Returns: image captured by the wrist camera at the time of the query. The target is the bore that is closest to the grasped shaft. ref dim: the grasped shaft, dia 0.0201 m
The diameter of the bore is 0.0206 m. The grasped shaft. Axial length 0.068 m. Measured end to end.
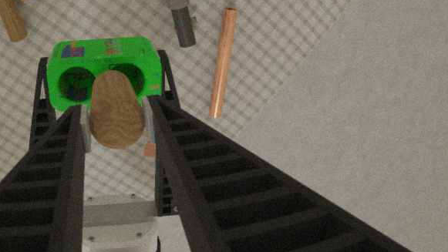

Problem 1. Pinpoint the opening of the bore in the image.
x=125, y=82
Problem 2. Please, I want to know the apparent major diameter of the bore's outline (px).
39 px
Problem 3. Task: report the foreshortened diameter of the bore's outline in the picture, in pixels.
35 px
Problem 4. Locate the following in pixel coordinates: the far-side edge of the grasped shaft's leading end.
x=114, y=103
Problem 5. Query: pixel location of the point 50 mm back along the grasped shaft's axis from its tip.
x=115, y=111
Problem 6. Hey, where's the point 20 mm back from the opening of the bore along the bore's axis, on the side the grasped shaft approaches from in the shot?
x=129, y=98
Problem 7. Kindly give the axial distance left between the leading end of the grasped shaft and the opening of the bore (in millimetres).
2.1 mm
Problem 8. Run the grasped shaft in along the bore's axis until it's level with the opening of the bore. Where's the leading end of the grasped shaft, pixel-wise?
x=111, y=87
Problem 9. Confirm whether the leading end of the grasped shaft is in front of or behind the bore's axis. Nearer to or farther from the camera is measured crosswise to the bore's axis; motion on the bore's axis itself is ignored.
behind
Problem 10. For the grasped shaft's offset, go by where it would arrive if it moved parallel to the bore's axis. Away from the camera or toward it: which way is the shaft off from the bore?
away
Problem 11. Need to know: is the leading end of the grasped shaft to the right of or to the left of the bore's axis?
left
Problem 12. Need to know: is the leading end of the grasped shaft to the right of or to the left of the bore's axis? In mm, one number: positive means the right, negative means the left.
-7.8
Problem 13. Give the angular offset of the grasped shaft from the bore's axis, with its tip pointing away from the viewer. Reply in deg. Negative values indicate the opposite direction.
13
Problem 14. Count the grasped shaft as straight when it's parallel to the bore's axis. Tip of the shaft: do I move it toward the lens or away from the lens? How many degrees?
Toward the lens, 13°
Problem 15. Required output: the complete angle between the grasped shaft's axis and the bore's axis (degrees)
13°
